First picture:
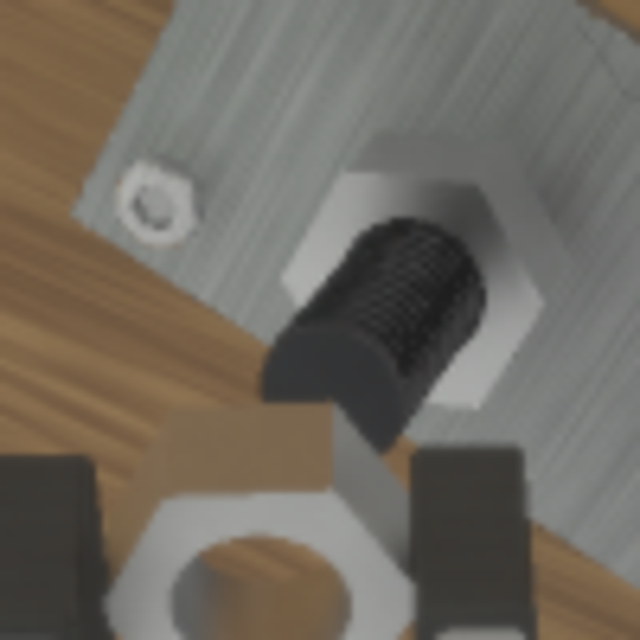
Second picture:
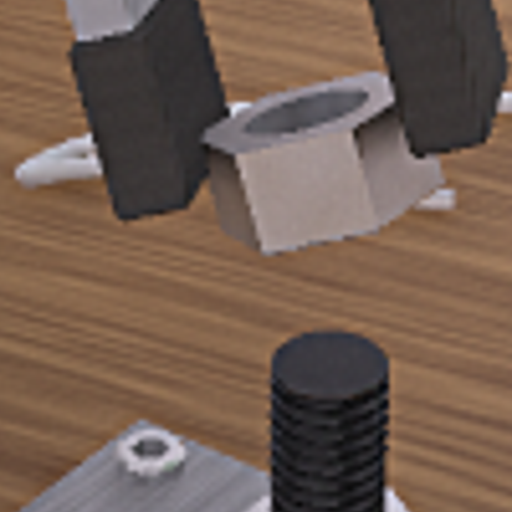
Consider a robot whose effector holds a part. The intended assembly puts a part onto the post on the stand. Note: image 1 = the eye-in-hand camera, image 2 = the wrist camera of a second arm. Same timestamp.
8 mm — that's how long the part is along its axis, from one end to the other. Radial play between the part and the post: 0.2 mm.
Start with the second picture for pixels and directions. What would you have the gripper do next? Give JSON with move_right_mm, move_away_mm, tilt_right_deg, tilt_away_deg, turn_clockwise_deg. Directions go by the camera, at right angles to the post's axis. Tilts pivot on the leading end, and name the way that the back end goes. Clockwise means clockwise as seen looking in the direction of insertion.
{"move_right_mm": -0.2, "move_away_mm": -1.7, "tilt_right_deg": 16, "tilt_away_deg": -14, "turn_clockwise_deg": 0}

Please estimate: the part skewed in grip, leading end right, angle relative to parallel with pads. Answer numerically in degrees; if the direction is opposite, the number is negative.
0
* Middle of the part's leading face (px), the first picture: (263, 513)
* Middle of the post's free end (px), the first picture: (330, 397)
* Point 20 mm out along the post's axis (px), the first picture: (223, 538)
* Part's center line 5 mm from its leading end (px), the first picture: (262, 567)
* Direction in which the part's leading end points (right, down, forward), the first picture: [-0.04, -0.70, 0.71]
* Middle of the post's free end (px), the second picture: (329, 361)
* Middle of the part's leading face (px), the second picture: (333, 211)
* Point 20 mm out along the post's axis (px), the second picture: (332, 146)
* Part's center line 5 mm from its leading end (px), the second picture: (317, 153)
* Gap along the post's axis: 13.0 mm
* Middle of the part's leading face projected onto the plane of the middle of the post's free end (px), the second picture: (332, 349)
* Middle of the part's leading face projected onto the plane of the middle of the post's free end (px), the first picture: (330, 423)

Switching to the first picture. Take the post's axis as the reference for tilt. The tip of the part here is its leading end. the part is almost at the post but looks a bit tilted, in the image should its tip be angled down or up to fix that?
its tip should be angled down.

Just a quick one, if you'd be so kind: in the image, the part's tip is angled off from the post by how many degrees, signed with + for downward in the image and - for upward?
-12°

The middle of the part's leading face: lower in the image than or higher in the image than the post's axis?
Lower

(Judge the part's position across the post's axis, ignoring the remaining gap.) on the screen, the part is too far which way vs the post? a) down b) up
a
